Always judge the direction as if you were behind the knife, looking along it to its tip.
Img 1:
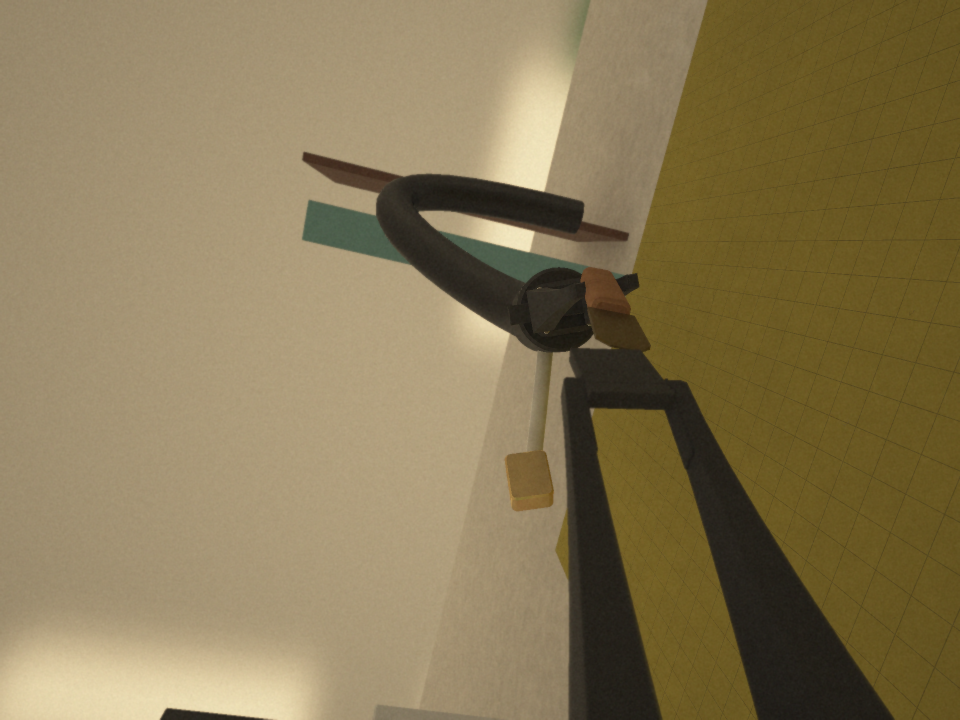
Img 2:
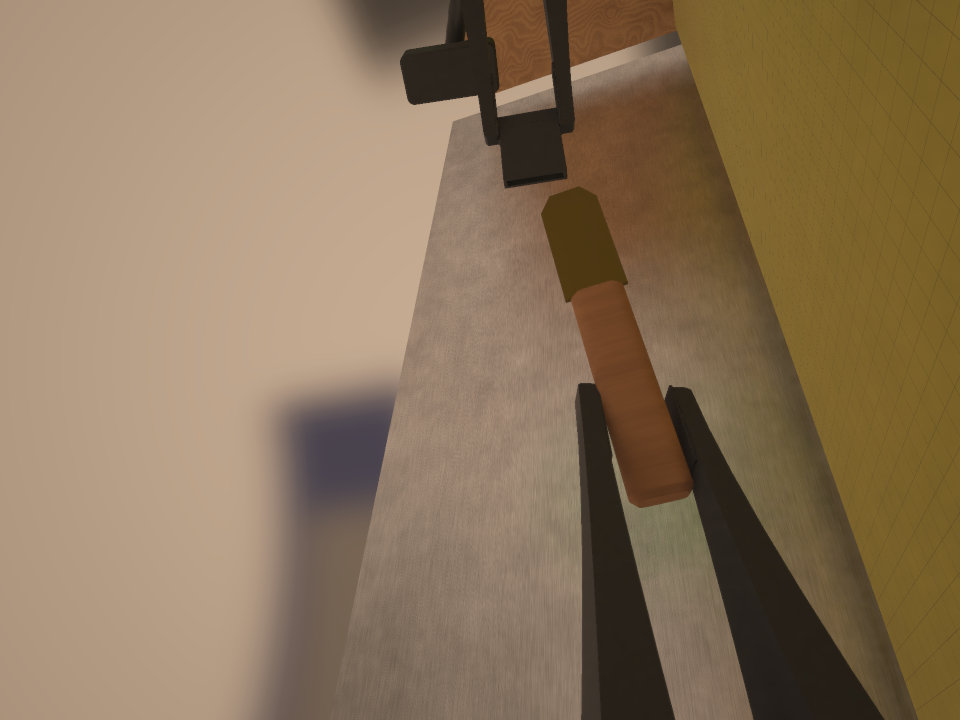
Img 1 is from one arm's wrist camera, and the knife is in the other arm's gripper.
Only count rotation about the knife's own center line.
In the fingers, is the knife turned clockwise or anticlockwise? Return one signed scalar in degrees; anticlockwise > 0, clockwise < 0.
18.7

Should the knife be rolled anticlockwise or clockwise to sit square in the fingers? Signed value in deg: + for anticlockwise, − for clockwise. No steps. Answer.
-18.7

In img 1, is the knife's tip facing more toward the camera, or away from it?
Toward
